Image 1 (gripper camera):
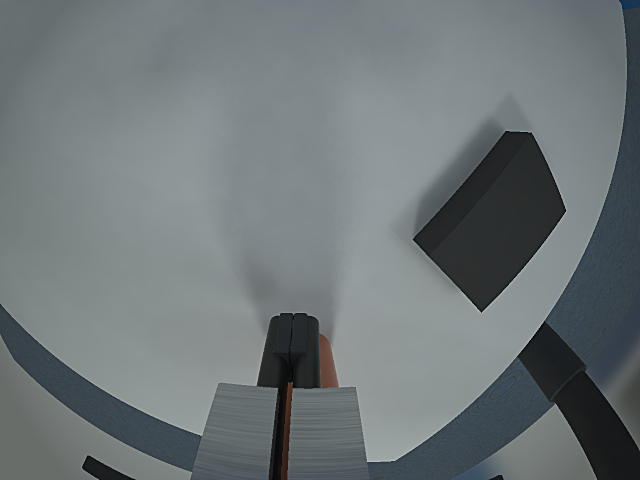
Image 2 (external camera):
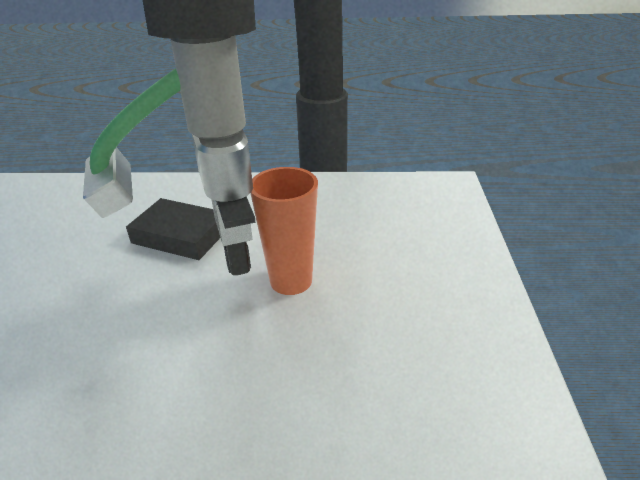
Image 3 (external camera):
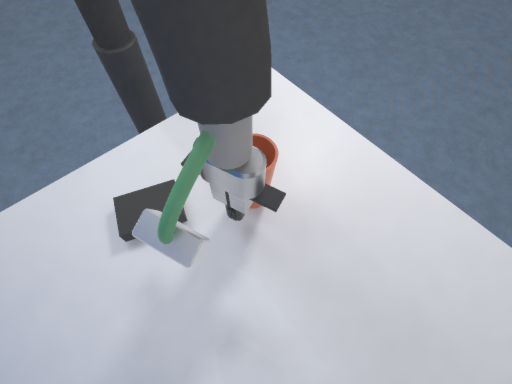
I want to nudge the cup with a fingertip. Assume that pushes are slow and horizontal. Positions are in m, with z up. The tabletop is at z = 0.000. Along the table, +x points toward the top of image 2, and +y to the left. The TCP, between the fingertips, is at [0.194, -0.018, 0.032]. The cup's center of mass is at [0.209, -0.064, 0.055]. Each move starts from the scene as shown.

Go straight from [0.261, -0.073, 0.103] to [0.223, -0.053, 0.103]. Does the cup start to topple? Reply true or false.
true

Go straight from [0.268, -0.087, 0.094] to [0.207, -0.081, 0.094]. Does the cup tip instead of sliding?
Yes
